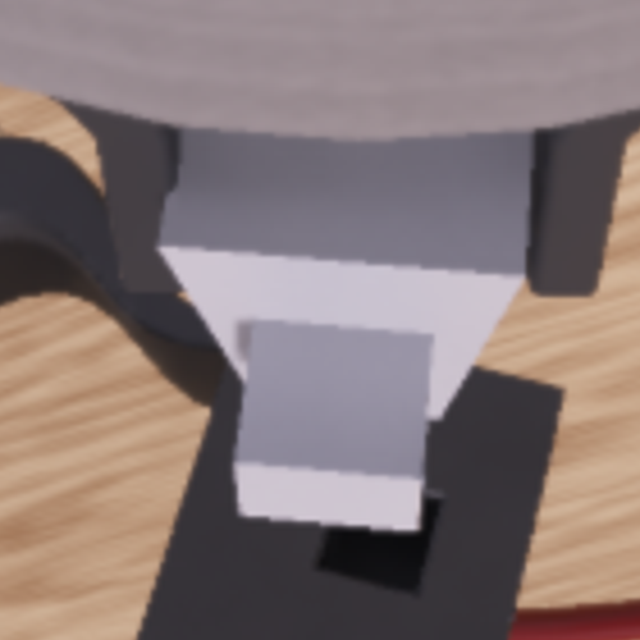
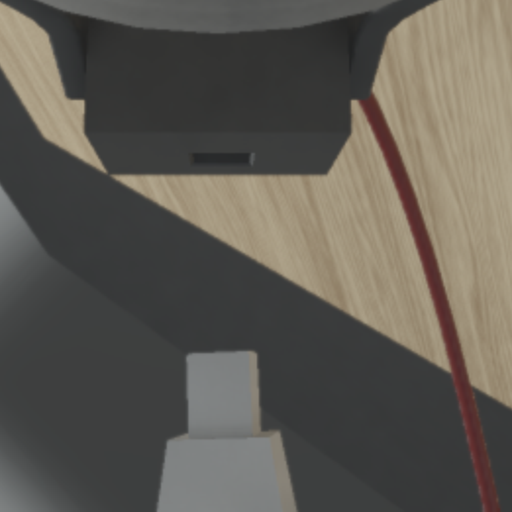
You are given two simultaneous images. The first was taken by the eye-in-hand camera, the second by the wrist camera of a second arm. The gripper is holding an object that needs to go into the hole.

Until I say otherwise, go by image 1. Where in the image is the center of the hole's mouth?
[380, 531]
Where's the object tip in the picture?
[356, 393]
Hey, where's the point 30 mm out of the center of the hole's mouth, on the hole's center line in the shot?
[385, 375]
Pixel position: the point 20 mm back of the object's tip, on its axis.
[357, 249]
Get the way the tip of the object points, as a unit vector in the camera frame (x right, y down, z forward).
[0.01, 0.54, 0.84]
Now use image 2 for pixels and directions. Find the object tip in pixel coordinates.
[222, 352]
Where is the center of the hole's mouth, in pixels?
[221, 159]
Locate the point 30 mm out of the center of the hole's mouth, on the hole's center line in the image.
[221, 387]
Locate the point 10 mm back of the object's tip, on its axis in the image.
[225, 436]
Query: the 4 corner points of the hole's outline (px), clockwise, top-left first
[191, 153], [251, 153], [249, 165], [193, 165]
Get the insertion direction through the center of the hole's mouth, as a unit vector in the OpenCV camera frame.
[0.00, -0.94, 0.33]
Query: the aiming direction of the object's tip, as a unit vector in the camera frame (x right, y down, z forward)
[-0.04, -0.94, 0.34]
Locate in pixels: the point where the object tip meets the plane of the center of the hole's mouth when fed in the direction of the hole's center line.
[222, 156]
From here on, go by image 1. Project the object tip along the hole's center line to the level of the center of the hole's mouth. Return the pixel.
[355, 524]
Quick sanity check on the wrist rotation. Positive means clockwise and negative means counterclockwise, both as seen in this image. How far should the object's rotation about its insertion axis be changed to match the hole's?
10°
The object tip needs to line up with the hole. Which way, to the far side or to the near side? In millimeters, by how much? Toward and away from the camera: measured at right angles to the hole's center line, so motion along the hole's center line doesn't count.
Near side, 0.6 mm
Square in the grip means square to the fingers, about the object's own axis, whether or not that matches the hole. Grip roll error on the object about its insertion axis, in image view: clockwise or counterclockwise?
clockwise
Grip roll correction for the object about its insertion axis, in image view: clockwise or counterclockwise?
counterclockwise
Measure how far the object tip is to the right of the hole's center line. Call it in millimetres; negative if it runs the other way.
-2.0
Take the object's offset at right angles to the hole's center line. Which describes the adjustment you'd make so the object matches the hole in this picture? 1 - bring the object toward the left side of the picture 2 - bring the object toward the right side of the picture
2
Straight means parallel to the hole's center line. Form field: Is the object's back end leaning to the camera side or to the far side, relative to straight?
The back end leans 2° to the far side.
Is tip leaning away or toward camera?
toward
